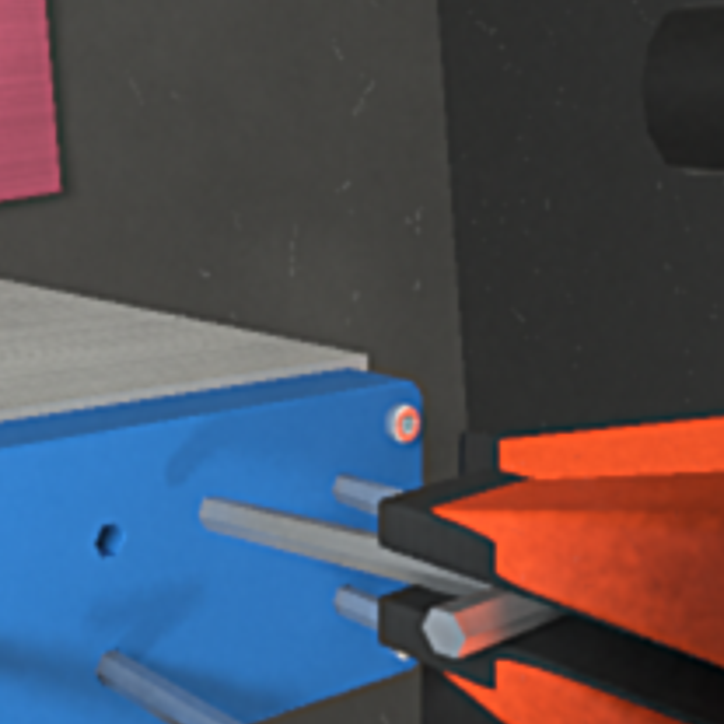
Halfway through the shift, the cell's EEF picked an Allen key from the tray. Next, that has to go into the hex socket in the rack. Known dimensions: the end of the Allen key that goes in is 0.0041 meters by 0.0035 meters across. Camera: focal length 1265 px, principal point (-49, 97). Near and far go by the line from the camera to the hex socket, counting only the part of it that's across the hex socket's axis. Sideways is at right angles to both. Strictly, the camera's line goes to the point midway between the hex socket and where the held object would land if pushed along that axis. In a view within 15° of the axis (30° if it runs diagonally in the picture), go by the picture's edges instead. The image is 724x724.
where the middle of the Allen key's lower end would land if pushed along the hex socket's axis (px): (155, 490)
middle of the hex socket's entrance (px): (110, 540)
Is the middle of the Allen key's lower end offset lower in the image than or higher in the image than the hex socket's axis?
higher
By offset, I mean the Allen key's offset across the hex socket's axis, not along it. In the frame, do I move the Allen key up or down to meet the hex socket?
down
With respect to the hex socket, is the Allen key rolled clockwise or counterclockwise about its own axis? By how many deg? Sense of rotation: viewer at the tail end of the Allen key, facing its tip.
Can't tell exactly from this view: probably between 27° clockwise and 5° counterclockwise. A closer look or another angle would help.
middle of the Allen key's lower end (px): (209, 511)
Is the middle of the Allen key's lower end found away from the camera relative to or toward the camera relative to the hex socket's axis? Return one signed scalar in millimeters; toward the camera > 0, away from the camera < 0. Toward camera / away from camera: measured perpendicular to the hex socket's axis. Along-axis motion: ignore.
-4
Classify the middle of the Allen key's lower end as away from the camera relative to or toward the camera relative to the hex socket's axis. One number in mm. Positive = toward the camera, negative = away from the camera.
-4
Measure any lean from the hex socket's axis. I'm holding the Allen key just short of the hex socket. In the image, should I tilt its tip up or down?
Up
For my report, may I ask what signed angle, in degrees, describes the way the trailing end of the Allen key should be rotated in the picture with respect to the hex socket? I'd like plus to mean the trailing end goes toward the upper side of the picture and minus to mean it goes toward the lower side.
-5°
